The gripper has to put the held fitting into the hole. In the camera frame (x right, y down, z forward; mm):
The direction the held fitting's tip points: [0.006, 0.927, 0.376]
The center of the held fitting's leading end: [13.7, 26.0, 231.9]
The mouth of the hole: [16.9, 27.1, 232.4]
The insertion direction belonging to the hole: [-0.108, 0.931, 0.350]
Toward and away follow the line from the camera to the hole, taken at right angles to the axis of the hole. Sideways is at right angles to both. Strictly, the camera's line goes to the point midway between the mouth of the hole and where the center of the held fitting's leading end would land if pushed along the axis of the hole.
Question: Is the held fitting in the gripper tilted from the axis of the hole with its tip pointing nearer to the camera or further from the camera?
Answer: further
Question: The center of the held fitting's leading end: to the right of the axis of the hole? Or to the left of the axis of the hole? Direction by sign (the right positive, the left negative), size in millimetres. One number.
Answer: -3.3
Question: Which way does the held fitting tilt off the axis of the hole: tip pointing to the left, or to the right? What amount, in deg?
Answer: right, 6°
